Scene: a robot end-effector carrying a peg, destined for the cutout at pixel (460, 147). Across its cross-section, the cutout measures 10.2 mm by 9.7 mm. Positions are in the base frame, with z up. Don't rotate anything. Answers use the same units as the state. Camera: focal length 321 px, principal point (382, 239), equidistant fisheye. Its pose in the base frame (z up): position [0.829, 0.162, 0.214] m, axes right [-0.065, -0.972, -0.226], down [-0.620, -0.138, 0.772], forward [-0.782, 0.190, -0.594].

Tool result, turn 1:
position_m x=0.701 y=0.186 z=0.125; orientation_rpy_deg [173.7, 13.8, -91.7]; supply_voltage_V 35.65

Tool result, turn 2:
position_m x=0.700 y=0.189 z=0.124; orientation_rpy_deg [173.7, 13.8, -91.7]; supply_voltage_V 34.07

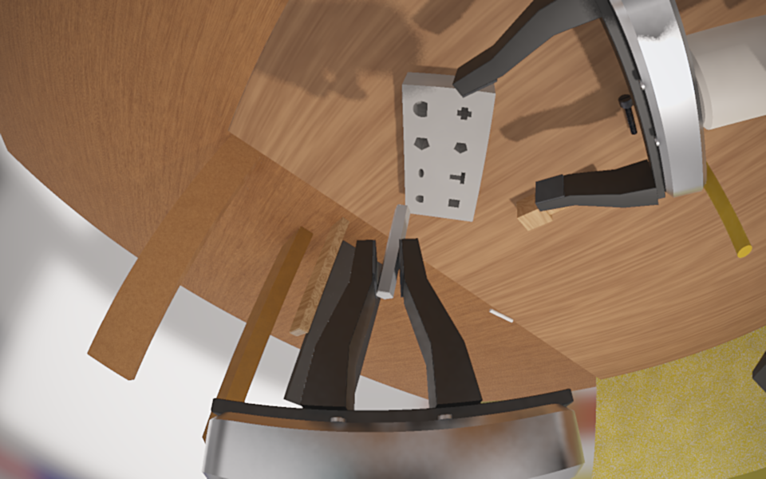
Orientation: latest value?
[173.7, 13.8, -91.7]
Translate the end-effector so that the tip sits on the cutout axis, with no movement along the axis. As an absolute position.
x=0.695 y=0.160 z=0.124
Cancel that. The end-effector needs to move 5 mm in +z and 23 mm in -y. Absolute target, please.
x=0.700 y=0.166 z=0.129
